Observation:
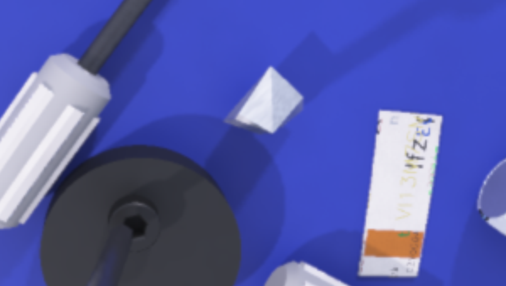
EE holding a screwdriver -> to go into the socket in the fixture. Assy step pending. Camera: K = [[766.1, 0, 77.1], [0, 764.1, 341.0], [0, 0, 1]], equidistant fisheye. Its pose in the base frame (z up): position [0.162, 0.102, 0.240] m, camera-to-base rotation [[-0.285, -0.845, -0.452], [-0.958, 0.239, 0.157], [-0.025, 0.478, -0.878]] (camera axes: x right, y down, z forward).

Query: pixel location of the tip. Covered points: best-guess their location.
[122, 234]

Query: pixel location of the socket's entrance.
[134, 228]

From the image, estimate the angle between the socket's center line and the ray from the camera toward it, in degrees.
20°

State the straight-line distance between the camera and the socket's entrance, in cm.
22.9 cm

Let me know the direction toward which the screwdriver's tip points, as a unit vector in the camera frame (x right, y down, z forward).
[0.18, -0.44, 0.88]

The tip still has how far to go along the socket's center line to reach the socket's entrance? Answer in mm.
7.6 mm

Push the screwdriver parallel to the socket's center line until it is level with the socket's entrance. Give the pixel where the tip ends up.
[121, 225]

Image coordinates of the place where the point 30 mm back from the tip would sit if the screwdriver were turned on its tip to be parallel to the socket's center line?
[125, 276]

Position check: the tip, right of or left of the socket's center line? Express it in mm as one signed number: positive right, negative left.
-3.9

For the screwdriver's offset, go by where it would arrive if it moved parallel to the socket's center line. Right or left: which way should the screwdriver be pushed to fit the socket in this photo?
It should be pushed to the right.

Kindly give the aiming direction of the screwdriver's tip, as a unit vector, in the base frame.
[-0.07, -0.14, -0.99]

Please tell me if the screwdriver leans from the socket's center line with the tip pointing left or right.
Right

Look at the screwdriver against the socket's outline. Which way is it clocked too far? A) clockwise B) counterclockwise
B

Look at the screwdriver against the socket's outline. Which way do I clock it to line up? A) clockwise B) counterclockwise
A

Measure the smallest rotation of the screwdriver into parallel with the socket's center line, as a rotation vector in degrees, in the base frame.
[8, -4, 0]

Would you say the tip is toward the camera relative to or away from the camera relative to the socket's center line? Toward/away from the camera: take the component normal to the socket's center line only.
Toward

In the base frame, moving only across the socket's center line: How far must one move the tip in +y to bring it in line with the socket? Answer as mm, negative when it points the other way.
-3.6

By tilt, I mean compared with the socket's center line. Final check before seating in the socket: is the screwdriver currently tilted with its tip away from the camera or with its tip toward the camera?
It is tilted with its tip 3° away from the camera.

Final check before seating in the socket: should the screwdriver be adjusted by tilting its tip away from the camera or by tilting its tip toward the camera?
It should be adjusted by tilting its tip 3° toward the camera.
